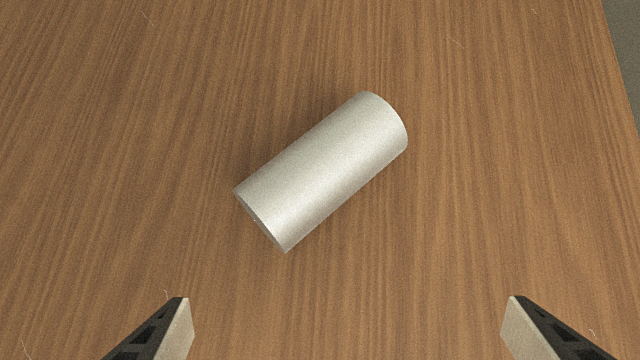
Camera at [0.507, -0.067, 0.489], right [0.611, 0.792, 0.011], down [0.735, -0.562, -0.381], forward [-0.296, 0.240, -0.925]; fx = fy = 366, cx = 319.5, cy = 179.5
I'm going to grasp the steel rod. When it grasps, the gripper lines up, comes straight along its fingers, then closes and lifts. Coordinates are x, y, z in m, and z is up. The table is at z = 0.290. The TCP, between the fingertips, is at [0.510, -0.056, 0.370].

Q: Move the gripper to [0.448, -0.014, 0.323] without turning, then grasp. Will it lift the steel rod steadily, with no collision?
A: No.

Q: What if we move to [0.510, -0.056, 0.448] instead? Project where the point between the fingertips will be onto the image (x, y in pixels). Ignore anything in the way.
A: [406, 289]

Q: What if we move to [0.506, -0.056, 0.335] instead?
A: [335, 312]

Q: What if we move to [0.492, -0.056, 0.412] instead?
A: [311, 237]

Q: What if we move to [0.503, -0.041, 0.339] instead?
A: [360, 279]

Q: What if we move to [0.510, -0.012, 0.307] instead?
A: [407, 262]

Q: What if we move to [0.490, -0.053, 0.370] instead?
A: [318, 257]
